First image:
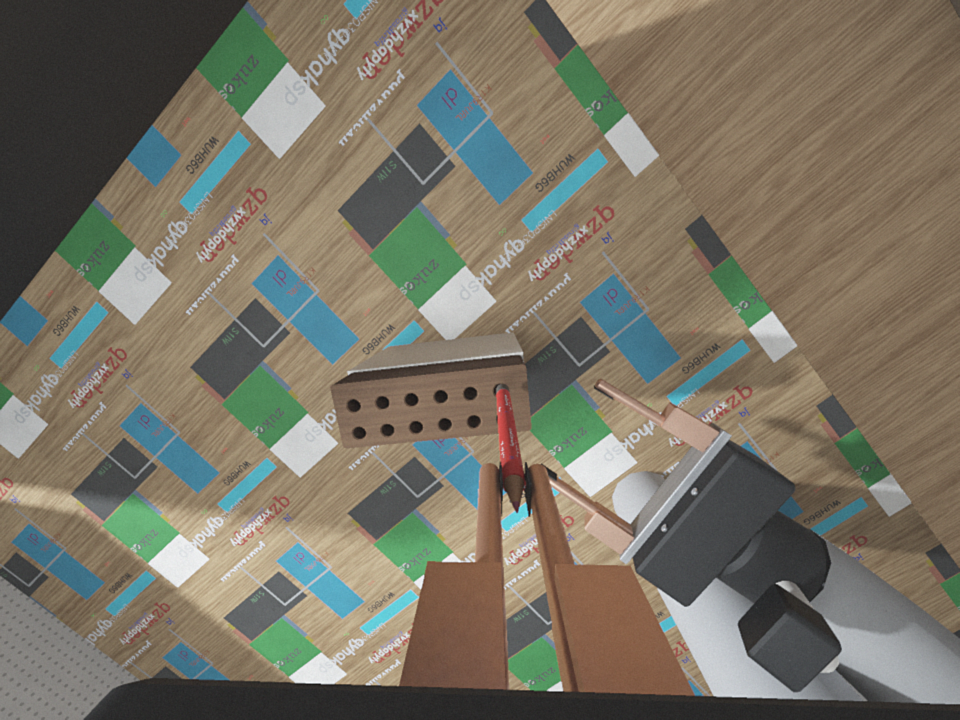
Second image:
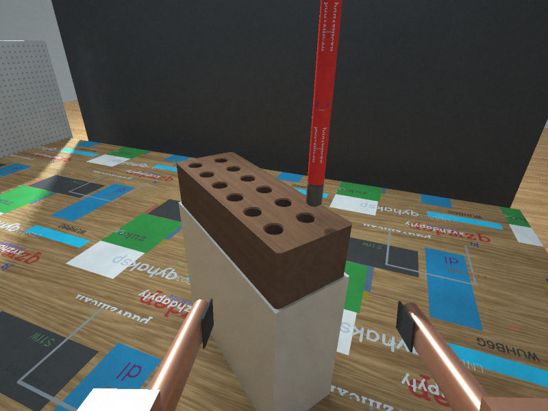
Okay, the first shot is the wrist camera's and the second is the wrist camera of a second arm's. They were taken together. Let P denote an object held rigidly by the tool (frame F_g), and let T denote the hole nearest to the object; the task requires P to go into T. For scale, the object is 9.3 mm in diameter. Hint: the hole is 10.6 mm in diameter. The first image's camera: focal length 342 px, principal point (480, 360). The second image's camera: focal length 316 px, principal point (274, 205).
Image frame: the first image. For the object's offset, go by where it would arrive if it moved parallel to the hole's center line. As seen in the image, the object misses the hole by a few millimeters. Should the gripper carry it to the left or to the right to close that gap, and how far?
To the left, 1.5 mm
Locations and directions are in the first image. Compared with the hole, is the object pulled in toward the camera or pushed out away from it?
Pulled in
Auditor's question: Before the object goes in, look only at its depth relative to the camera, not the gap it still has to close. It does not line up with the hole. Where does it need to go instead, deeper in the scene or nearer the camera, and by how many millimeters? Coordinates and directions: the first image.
Deeper in the scene, 3.7 mm
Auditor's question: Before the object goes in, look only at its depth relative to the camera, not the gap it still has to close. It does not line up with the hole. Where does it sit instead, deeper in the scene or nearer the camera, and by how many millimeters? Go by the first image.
Nearer the camera, 3.7 mm
